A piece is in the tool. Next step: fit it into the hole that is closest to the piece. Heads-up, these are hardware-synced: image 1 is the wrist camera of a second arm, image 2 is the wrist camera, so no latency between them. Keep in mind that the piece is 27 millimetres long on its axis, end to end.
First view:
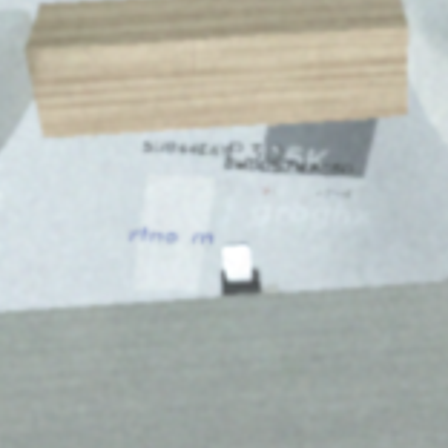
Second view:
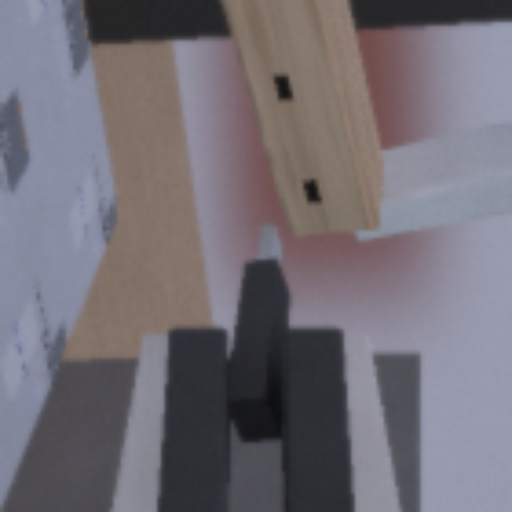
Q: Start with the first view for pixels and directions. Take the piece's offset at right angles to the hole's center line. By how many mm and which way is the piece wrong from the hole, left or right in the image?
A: 1 mm right
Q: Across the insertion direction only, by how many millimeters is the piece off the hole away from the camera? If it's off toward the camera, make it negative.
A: -2 mm
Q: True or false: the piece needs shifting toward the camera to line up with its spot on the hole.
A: False
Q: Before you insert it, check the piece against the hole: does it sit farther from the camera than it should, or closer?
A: Closer
